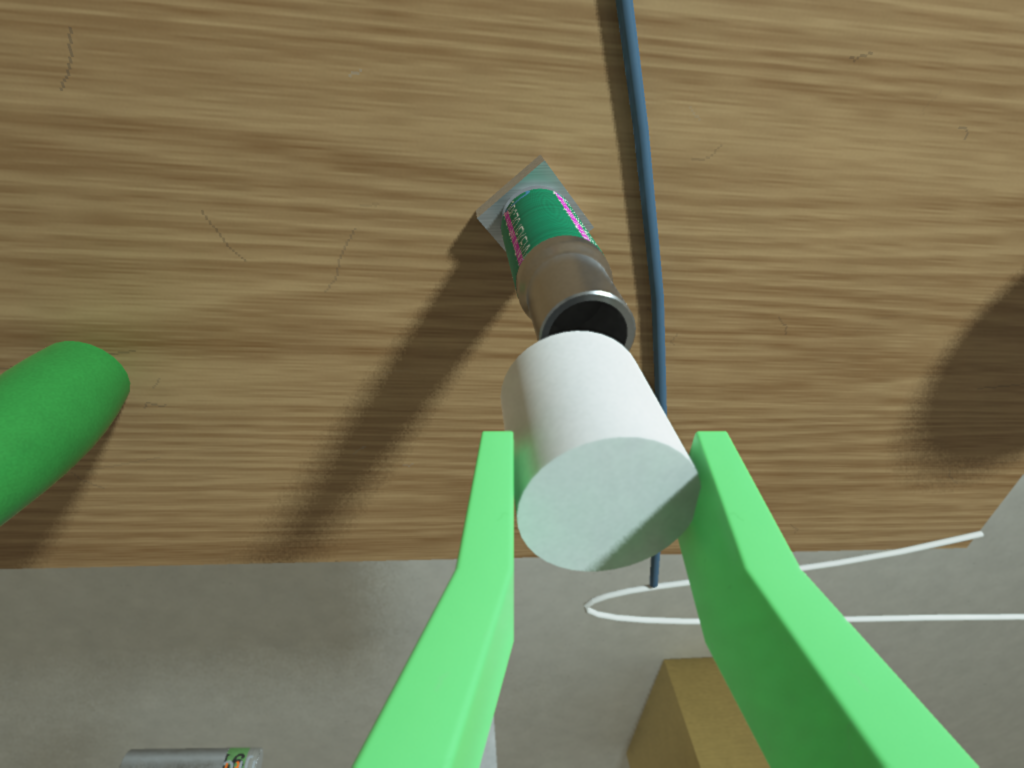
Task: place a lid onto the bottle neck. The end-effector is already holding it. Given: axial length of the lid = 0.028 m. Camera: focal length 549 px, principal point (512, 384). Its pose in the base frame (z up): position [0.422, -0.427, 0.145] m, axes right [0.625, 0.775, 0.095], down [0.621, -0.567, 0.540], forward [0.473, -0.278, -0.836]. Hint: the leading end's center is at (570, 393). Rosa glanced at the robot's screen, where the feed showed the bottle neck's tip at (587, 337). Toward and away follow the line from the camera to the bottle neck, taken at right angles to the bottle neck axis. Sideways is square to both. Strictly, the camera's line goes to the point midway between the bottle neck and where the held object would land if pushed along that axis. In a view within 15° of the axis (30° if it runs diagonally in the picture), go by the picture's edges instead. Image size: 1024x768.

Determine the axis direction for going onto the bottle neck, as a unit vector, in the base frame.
[0.00, 0.00, -1.00]
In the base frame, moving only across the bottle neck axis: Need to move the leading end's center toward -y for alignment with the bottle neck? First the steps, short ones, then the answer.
Move to the right ≈ 6.4 mm, along [0.29, 0.96, 0.00]
Move further from the camera ≈ -2.4 mm, along [0.96, -0.29, 0.00]
y: 6.4 × 0.96 + -2.4 × -0.29 = 6.8 mm
Answer: no
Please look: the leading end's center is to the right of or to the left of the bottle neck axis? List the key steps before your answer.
Leading end at (570, 393), bottle neck at (587, 337)
Gap along the axis ≈ 11.1 mm
Pushed straight on, it lands at (559, 360)
Its miss has a component of 34.5 px to the left
Scale that way ≈ 5.37 px/mm
Offset = 34.5 / 5.37 = 6.4 mm
Answer: left
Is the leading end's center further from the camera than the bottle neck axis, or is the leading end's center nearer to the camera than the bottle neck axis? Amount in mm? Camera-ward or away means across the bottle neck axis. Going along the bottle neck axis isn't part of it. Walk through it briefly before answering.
Leading end at (570, 393), bottle neck at (587, 337)
Gap along the axis ≈ 11.1 mm
Pushed straight on, it lands at (559, 360)
Its miss has a component of 11.1 px further from the camera
Scale that way ≈ 4.54 px/mm
Offset = 11.1 / 4.54 = 2.4 mm
Answer: 2.4 mm further
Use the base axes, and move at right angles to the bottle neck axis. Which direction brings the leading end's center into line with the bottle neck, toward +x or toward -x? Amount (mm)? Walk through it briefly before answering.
Move to the right ≈ 6.4 mm, along [0.29, 0.96, 0.00]
Move further from the camera ≈ -2.4 mm, along [0.96, -0.29, 0.00]
x: 6.4 × 0.29 + -2.4 × 0.96 = -0.4 mm
Answer: 0.4 mm -x
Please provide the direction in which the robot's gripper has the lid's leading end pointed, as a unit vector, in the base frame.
[0.00, 0.00, -1.00]
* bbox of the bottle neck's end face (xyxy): [539, 292, 636, 379]
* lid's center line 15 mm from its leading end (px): (589, 448)
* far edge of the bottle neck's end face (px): (601, 375)
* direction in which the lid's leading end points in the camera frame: [-0.10, -0.54, 0.84]
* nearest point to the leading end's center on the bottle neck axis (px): (601, 368)
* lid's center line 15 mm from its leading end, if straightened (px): (589, 448)
